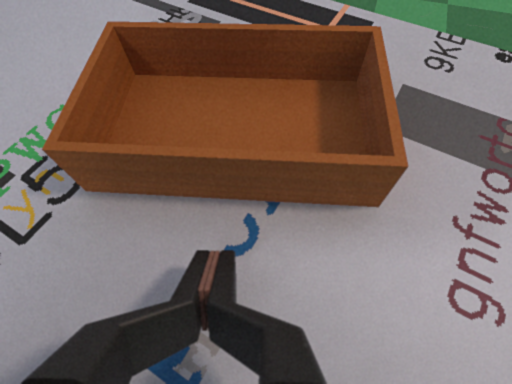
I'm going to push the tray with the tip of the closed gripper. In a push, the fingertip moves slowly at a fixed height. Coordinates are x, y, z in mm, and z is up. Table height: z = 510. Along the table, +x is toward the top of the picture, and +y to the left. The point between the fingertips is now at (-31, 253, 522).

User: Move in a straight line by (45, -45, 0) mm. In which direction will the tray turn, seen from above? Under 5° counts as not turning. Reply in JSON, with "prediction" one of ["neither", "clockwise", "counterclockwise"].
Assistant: {"prediction": "counterclockwise"}
